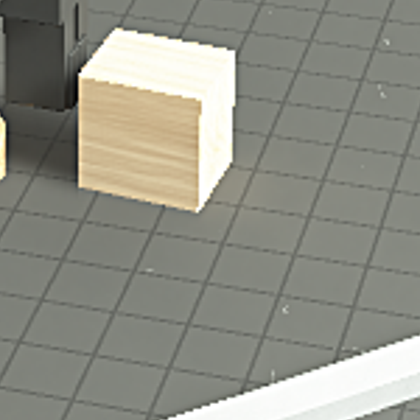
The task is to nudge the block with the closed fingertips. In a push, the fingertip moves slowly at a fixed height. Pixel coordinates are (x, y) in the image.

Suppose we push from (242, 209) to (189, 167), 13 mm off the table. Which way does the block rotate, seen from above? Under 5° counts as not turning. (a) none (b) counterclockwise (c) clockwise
a
